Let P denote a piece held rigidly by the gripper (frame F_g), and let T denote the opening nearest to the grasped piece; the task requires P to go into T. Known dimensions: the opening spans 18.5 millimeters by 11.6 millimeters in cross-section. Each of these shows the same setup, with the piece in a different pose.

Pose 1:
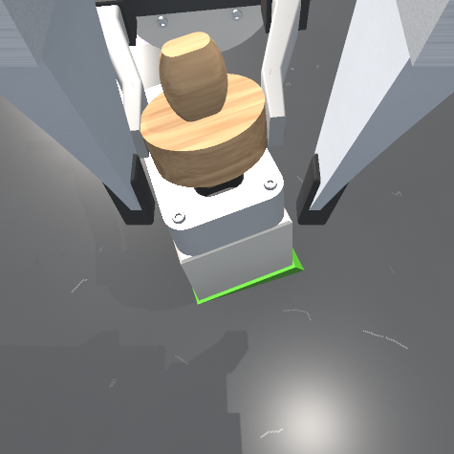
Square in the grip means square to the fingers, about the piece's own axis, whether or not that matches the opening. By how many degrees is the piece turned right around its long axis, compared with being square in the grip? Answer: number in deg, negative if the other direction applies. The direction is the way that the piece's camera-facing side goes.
15
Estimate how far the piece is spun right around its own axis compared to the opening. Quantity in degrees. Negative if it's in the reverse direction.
0

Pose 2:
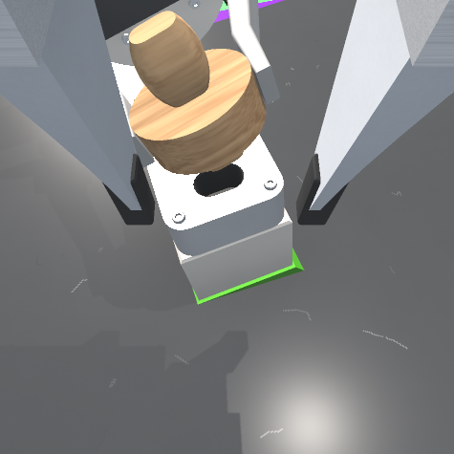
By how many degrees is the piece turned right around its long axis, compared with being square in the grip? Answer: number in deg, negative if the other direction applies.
4
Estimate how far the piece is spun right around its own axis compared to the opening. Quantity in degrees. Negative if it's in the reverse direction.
4

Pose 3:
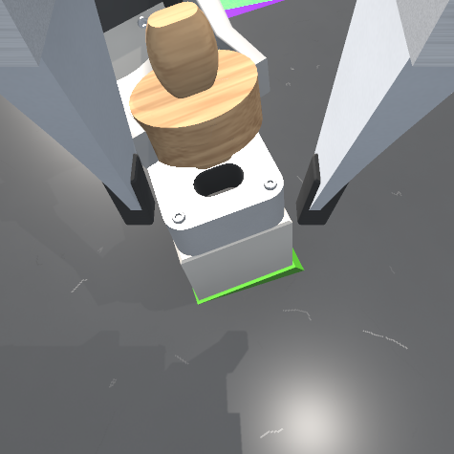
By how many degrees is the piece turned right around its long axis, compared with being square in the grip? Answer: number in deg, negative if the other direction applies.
-15
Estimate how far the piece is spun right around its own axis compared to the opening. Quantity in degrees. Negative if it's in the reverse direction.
1

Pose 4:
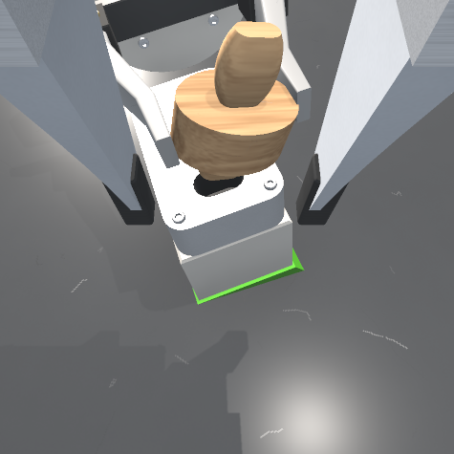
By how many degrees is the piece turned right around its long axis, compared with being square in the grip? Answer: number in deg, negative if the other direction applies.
-3
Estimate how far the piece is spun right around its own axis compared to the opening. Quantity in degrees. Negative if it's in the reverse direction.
-2

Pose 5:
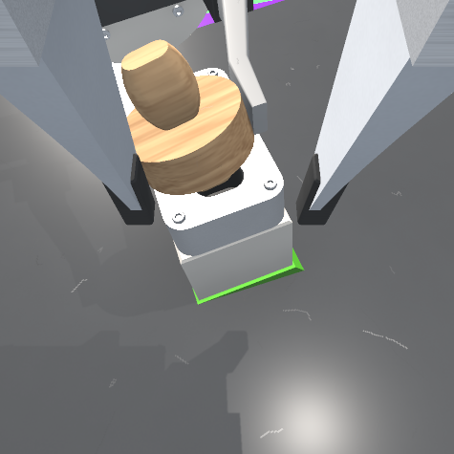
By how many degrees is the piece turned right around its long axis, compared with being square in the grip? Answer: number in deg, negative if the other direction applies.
0
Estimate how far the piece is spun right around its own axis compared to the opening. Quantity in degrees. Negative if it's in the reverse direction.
0

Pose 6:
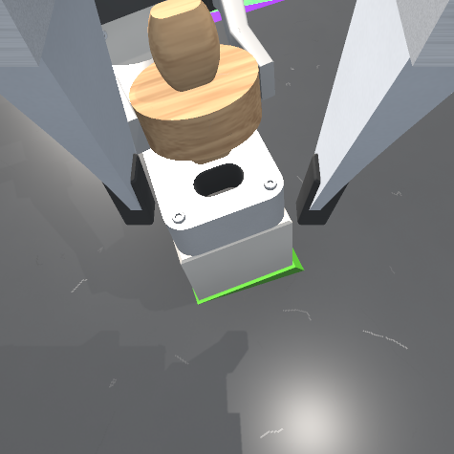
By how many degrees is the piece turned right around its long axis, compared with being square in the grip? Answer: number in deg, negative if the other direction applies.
-6
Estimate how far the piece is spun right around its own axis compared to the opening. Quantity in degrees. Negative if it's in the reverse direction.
-1

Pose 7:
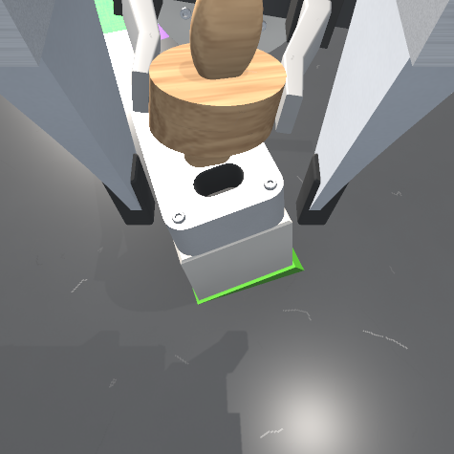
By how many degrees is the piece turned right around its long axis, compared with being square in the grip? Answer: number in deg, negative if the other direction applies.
25
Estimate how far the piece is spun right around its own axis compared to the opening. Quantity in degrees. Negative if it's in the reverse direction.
3

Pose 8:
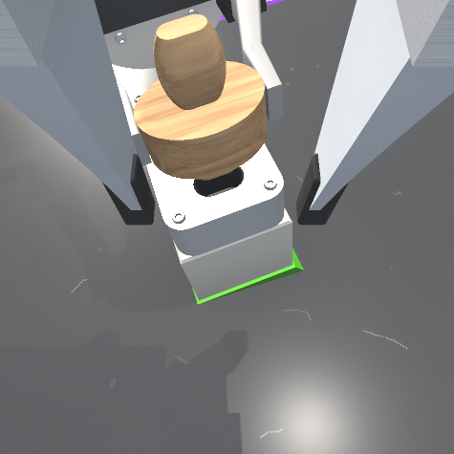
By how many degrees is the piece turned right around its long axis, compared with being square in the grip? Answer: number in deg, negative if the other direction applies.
0
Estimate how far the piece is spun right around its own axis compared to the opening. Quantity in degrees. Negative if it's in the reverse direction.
0
